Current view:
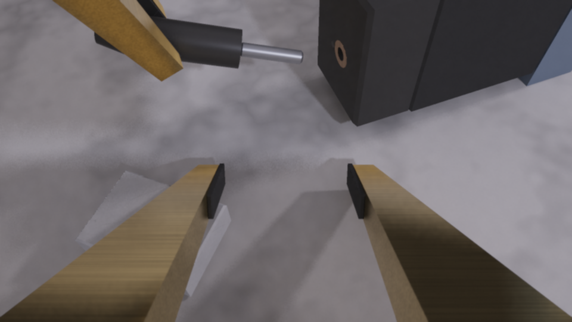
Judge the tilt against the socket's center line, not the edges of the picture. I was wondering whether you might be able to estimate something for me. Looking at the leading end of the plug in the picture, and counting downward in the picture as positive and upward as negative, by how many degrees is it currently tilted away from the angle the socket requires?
+22°

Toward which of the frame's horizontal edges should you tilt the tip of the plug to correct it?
Toward the top edge

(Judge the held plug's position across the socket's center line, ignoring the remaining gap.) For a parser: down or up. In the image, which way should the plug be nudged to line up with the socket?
down

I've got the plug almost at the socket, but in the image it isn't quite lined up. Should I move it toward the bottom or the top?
bottom

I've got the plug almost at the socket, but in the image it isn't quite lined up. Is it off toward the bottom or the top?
top
